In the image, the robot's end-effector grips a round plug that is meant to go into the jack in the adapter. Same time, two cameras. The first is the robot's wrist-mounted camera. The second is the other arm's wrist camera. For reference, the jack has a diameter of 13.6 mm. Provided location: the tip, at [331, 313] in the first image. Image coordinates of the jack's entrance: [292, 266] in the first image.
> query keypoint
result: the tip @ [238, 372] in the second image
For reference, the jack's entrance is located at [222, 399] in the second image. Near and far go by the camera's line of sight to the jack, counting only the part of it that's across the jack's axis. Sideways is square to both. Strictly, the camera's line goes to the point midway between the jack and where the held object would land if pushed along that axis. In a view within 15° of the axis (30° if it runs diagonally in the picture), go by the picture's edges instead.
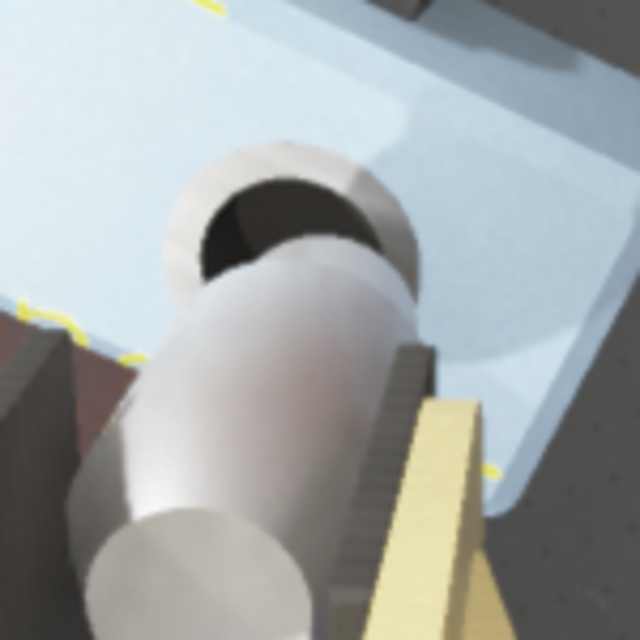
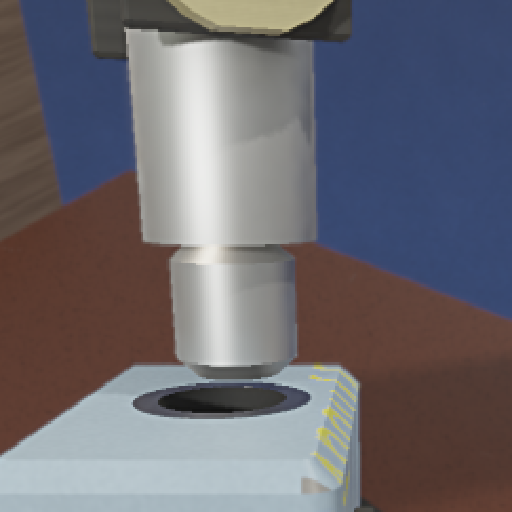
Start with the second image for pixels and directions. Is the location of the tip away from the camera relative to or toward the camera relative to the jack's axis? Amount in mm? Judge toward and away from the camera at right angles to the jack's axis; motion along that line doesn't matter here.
3.7 mm away

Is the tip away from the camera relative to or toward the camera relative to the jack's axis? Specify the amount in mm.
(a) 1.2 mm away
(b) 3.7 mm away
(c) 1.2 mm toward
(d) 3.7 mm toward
b

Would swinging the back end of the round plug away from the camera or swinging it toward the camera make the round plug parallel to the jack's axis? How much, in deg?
1 degree away

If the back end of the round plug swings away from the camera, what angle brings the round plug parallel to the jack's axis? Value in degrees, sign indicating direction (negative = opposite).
1
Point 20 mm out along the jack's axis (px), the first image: [240, 371]
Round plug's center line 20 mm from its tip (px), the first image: [280, 425]
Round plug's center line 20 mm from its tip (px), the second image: [228, 179]
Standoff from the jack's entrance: 2.2 mm
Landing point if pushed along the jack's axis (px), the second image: [239, 392]
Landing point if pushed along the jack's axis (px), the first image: [335, 302]
